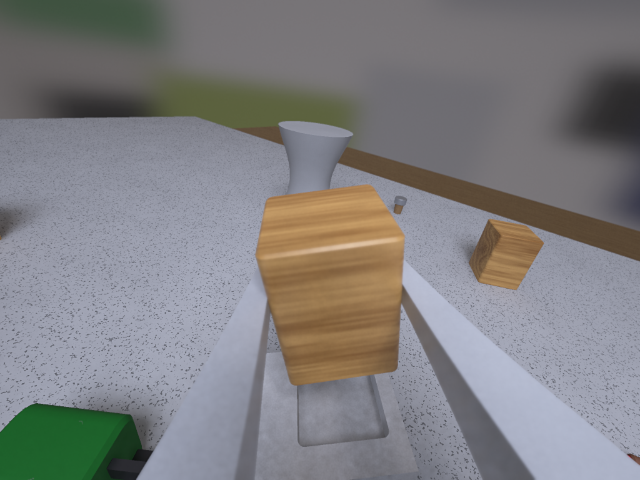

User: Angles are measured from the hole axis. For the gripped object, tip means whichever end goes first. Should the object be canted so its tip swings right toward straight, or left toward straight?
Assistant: Left

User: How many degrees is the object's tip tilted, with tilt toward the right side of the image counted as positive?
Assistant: 4°

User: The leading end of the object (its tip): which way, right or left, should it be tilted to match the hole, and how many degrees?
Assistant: Left, 4°

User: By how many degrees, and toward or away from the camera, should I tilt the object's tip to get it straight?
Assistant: 2 degrees, toward the camera.
